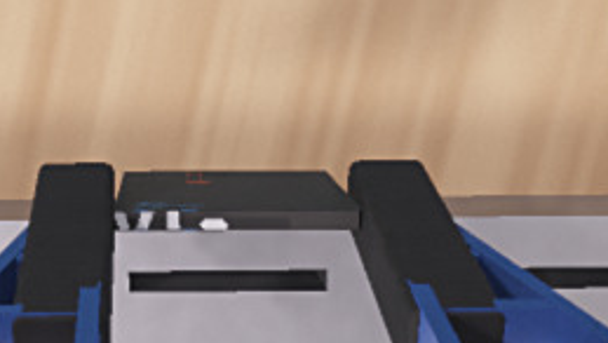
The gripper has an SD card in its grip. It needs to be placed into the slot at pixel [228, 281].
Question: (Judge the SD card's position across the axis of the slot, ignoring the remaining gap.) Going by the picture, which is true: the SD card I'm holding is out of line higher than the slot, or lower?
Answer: higher
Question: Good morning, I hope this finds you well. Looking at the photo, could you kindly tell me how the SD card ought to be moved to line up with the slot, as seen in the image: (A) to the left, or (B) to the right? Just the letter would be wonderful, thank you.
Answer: B
